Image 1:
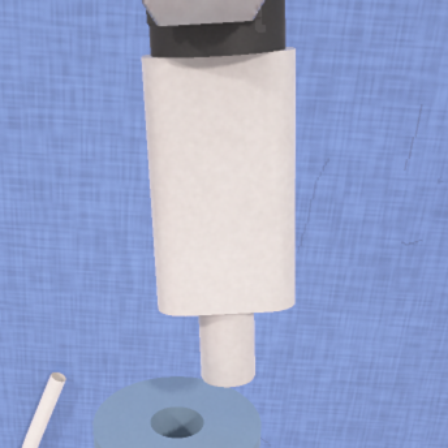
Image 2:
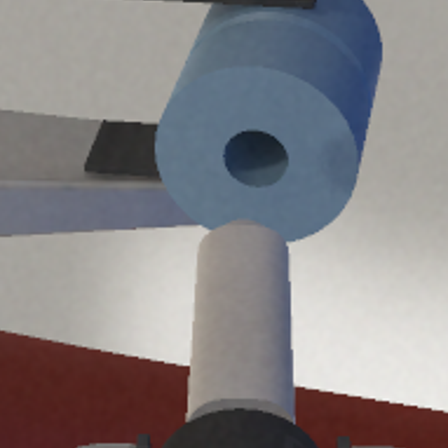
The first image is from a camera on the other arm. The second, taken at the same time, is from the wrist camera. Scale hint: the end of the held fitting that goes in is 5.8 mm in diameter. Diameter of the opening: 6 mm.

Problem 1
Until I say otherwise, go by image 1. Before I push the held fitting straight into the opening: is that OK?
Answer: Not yet. Swing the held fitting's tail end 3° to the right and 9° toward the viewer, pivoting on its leading end. Shift the held fitting 5.5 mm to the left. Then slide it straight in.
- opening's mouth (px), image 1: (177, 422)
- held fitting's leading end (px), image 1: (228, 376)
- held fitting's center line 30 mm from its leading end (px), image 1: (218, 80)
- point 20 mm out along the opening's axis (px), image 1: (177, 257)
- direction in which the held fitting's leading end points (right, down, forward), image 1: [0.05, 0.91, 0.41]
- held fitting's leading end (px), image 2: (243, 245)
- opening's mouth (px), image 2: (255, 158)
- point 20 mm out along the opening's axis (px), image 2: (214, 284)
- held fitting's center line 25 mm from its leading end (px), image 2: (241, 414)
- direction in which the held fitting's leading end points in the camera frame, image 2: [0.00, -0.52, 0.86]
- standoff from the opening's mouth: 6.1 mm
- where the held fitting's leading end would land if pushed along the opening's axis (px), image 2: (254, 210)
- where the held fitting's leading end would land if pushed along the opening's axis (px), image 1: (226, 422)

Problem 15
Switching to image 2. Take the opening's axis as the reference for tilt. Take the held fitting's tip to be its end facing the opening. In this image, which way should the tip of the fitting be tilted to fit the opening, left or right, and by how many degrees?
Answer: Right, 8 degrees

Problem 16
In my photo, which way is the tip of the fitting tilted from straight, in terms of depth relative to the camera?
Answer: Away from the camera

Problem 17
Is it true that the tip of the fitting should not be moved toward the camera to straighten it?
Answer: No
